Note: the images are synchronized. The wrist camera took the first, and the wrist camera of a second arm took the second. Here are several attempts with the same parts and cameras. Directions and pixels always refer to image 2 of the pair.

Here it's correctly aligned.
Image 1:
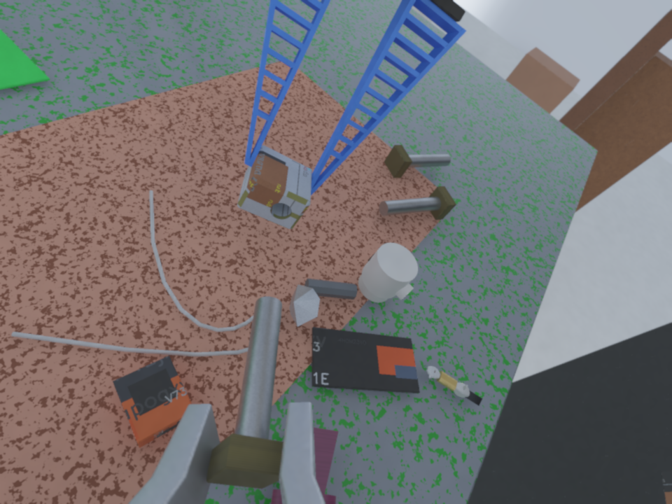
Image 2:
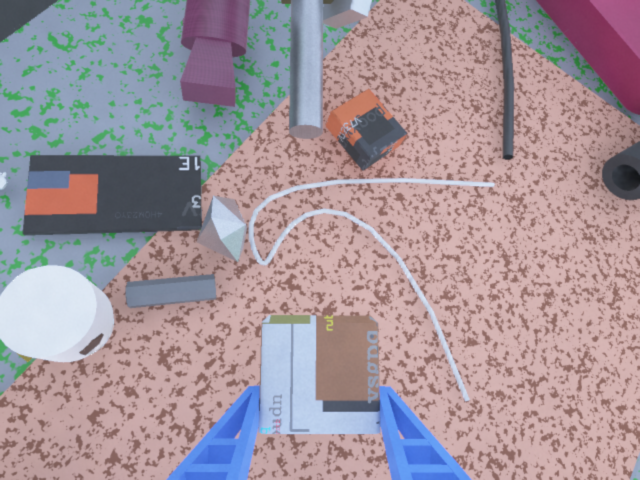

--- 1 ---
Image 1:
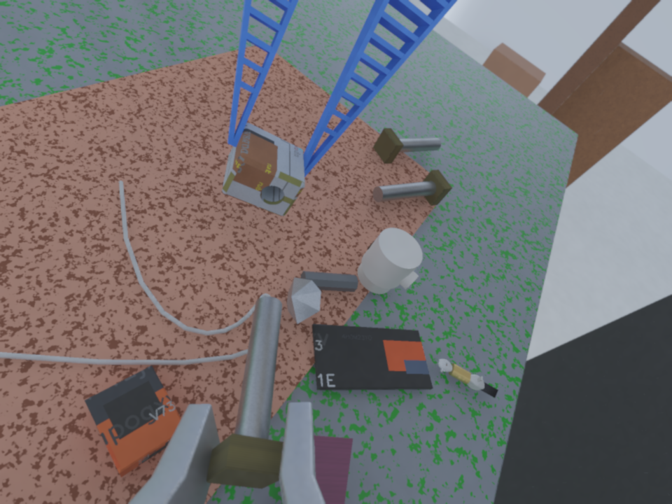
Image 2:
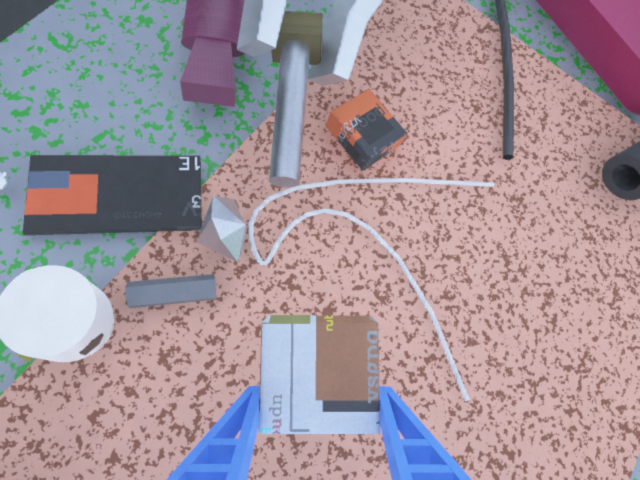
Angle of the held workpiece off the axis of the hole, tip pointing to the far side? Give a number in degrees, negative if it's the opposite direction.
-2
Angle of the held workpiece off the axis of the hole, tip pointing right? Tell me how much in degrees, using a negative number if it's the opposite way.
-4
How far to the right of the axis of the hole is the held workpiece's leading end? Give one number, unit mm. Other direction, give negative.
-7.9
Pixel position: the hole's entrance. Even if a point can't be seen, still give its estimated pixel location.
[304, 316]
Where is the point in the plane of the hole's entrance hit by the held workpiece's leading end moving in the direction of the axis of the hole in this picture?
[281, 317]
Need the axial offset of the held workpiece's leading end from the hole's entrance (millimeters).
52.6

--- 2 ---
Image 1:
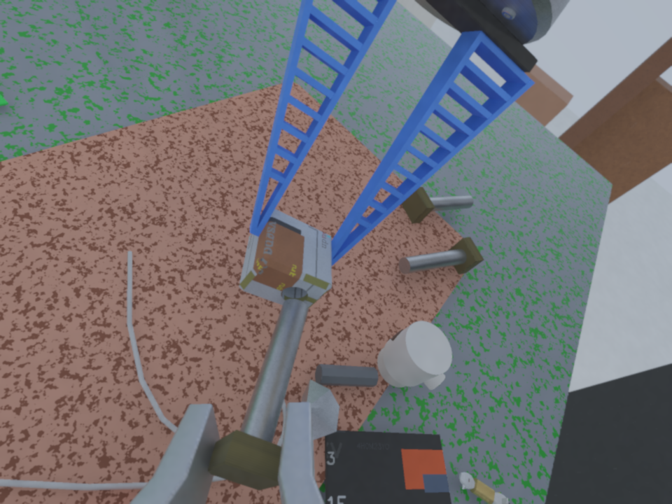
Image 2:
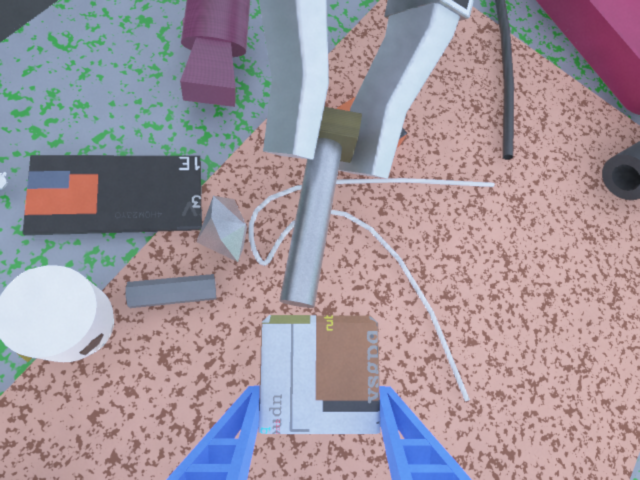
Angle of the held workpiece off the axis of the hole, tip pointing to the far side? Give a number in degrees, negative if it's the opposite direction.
-5
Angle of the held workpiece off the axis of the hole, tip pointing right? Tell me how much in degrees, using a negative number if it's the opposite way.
-10
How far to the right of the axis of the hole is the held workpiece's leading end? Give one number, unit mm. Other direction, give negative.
-2.5
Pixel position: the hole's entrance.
[304, 316]
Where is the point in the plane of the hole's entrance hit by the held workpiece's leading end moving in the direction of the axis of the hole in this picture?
[296, 316]
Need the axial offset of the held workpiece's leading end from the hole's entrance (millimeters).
4.1

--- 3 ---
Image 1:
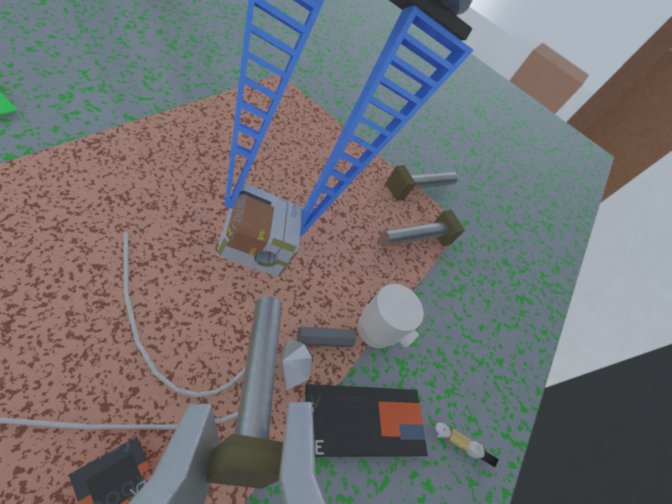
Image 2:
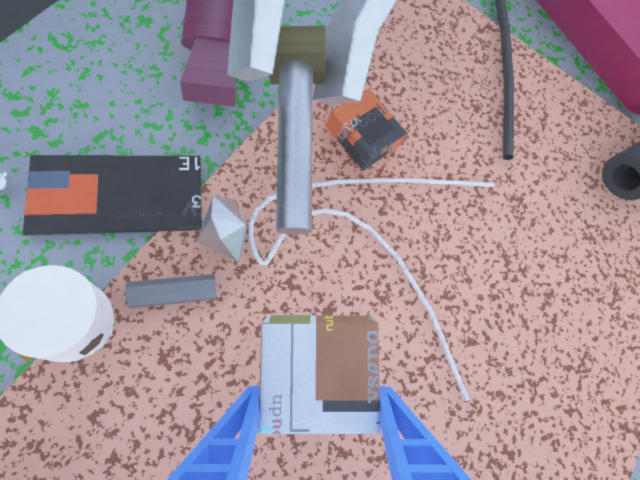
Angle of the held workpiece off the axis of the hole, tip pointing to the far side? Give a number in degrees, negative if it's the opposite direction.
0
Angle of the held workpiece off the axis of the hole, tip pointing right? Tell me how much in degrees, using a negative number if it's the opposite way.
0
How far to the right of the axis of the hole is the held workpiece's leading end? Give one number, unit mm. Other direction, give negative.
-3.8
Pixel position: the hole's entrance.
[304, 316]
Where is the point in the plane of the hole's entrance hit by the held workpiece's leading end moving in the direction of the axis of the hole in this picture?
[292, 315]
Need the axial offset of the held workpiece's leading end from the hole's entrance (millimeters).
28.2

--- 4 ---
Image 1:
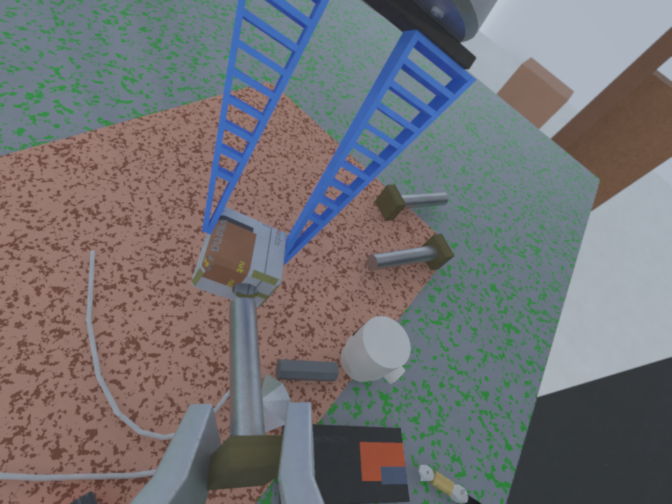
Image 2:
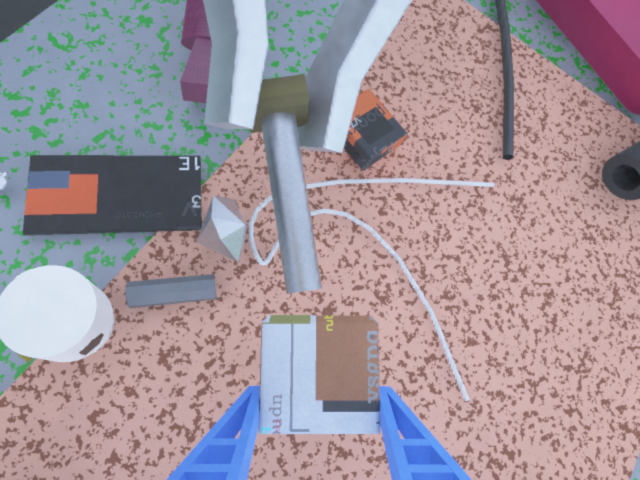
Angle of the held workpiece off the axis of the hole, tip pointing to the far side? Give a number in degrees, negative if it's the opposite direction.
5
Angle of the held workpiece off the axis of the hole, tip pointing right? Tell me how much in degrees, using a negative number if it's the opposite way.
9
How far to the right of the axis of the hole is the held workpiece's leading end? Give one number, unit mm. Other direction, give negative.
0.0
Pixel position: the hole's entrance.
[304, 316]
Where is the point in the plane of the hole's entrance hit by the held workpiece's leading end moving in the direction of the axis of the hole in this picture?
[304, 316]
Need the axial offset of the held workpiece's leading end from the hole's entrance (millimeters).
8.2
